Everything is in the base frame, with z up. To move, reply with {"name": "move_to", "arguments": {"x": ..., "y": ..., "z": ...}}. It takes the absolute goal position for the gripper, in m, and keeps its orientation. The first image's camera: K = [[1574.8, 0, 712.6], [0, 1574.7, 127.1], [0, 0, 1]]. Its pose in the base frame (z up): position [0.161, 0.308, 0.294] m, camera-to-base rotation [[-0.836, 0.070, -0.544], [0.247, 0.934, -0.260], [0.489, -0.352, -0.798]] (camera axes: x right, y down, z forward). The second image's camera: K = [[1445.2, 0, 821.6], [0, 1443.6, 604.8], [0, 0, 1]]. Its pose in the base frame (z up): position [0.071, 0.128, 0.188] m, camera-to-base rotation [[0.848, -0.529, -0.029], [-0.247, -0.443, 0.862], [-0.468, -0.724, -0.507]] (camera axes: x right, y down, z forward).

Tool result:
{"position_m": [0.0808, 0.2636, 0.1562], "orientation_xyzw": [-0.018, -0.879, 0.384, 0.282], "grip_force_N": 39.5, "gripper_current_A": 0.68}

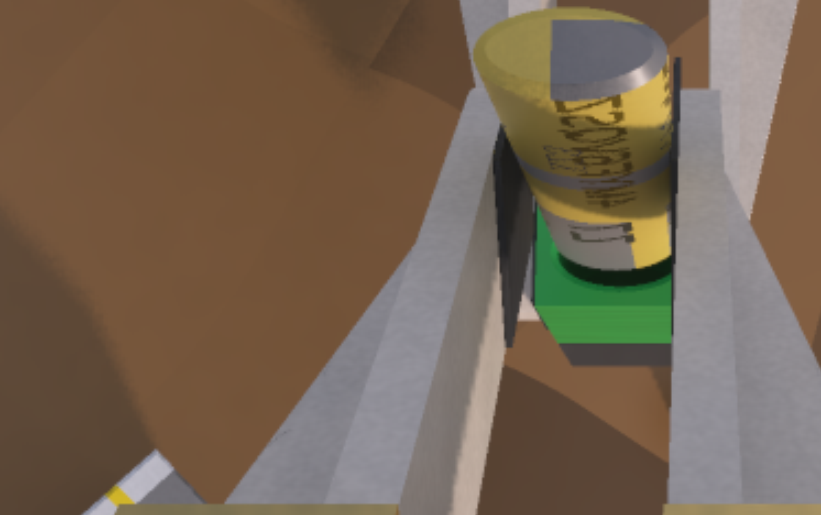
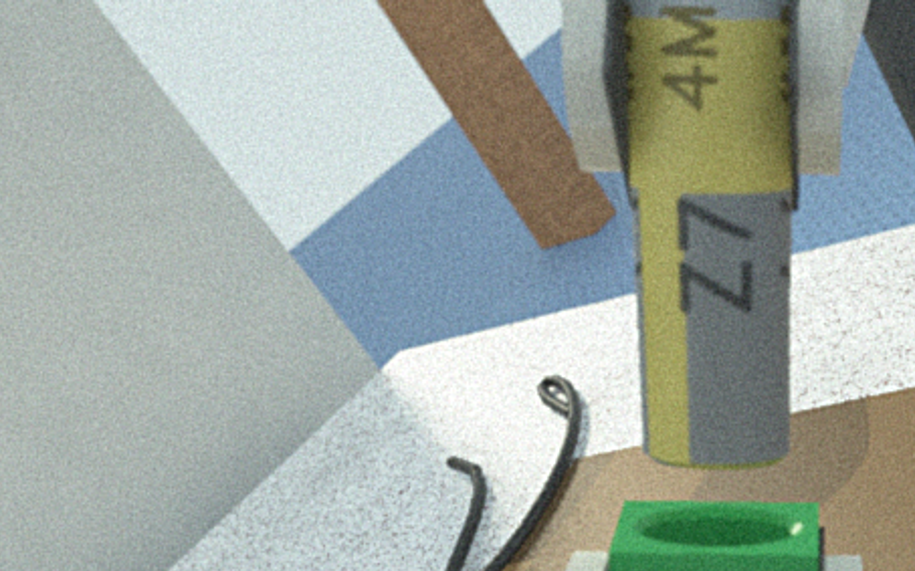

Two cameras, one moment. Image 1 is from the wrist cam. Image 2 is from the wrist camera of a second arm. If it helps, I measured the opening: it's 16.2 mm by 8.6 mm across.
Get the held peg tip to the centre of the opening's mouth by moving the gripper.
{"name": "move_to", "arguments": {"x": 0.0770, "y": 0.2636, "z": 0.1496}}
